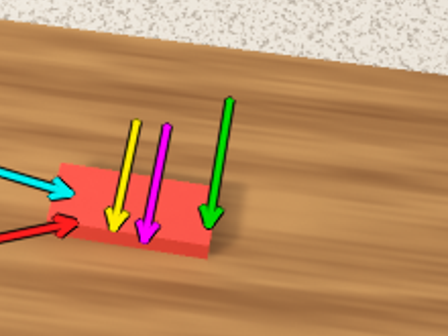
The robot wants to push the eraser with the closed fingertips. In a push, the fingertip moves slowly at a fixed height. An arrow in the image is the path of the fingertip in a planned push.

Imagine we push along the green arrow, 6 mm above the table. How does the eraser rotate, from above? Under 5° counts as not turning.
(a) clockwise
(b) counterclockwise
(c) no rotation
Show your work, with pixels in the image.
The push goes from (229, 100) to (208, 224).
In the image, it goes mostly down.
The center of mass is at (134, 211).
The push's line passes right of the center of mass.
Pushing down, right of the center of mass, turns it clockwise.
Answer: a
